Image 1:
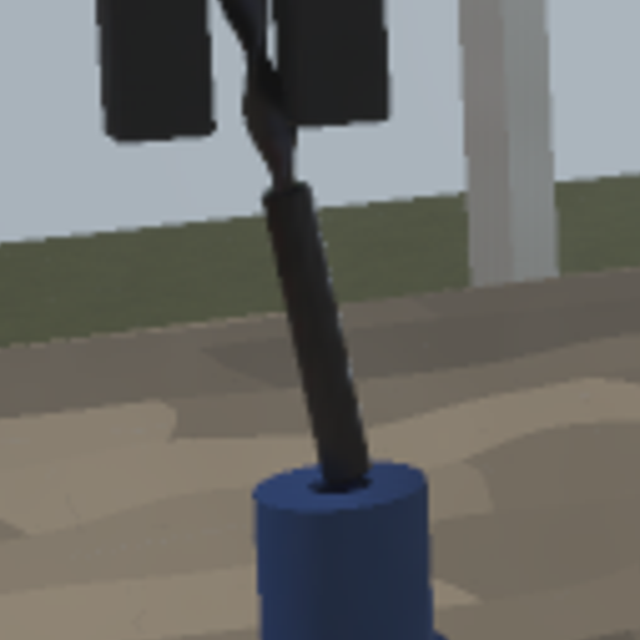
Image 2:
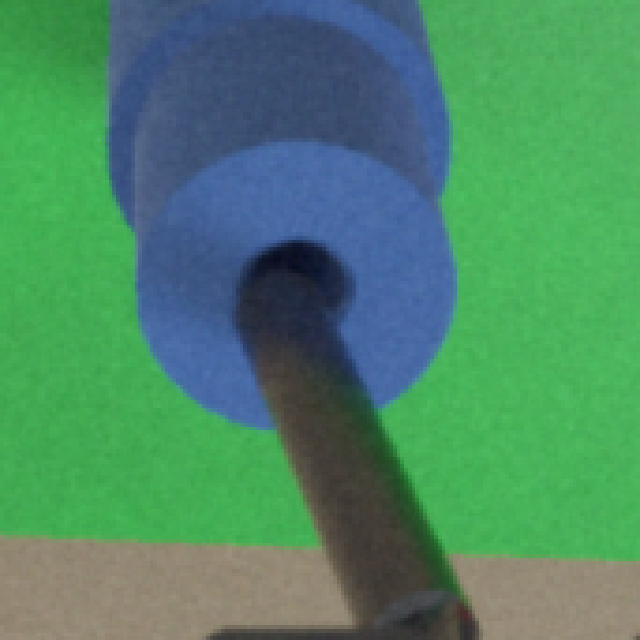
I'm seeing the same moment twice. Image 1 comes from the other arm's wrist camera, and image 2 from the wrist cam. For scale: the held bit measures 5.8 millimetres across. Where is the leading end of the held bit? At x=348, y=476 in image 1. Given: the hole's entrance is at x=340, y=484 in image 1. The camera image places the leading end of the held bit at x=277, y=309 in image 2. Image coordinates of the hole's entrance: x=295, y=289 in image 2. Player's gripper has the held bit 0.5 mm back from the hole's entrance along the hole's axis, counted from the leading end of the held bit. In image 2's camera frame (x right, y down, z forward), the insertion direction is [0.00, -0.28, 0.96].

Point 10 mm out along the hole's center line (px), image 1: x=336, y=398
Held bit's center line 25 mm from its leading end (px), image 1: x=302, y=267
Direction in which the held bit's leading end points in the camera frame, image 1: [0.18, 0.97, 0.12]
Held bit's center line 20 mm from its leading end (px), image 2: x=355, y=488
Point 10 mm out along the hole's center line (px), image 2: x=306, y=372
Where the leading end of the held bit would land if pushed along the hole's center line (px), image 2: x=277, y=305
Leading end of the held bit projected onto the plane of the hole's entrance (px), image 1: x=348, y=481
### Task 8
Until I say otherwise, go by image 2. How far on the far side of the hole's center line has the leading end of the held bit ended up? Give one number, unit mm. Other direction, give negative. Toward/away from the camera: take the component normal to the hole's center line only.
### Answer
+1
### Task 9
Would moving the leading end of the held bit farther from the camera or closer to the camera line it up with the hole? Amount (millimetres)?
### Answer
1 mm closer
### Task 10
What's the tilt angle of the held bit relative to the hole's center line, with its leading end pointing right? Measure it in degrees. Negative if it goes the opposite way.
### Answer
-9
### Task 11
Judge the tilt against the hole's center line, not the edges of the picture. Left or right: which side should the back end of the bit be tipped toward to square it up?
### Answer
Left
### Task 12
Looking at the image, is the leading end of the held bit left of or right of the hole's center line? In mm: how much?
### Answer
1 mm left
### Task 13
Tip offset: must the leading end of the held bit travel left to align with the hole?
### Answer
No
